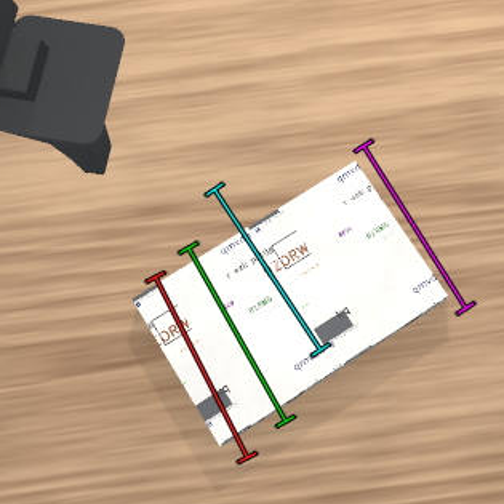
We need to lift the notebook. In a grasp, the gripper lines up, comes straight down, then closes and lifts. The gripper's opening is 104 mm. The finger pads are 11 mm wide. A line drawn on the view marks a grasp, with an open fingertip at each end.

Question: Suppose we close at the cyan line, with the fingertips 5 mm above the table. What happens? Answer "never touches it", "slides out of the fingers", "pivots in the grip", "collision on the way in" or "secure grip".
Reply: collision on the way in
